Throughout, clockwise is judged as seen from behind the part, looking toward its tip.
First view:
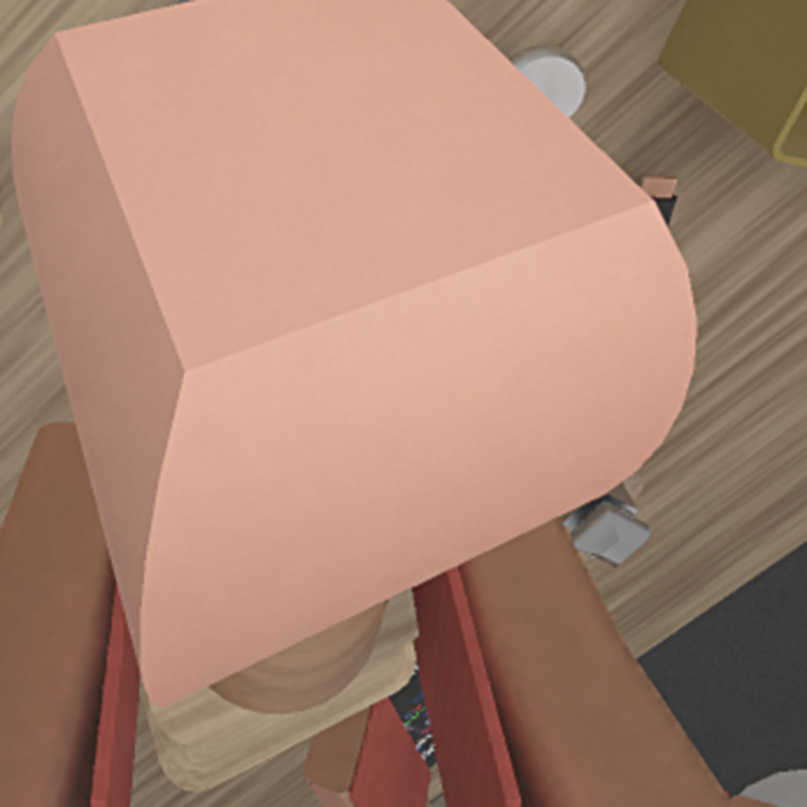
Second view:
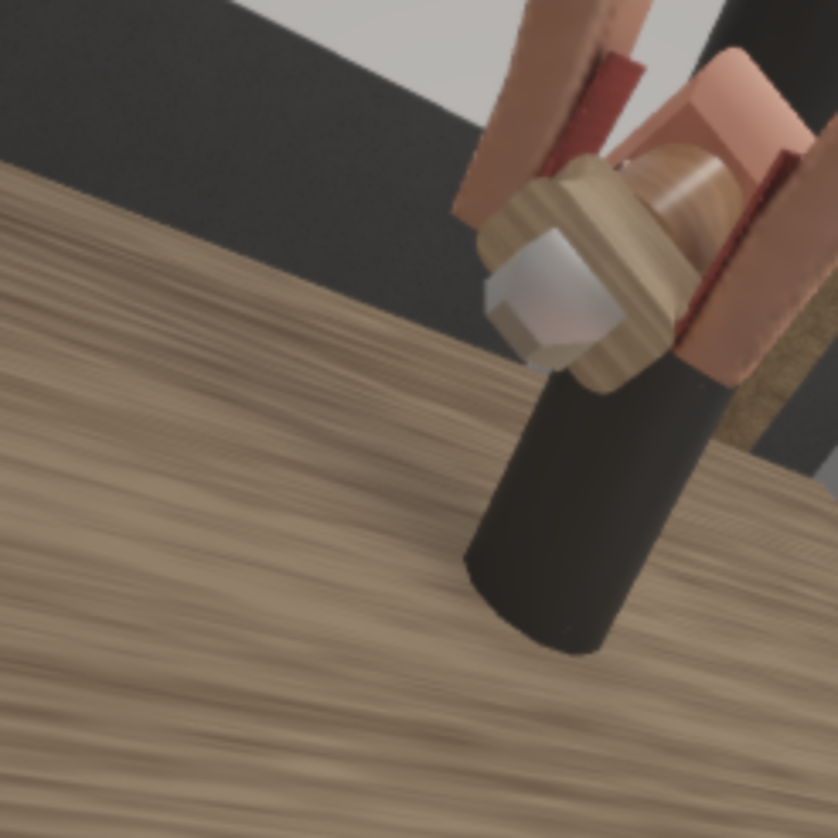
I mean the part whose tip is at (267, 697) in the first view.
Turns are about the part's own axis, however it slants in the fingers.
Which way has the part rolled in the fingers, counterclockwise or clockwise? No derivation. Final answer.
Counterclockwise
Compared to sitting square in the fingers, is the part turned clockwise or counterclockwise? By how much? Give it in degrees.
Counterclockwise, 21°
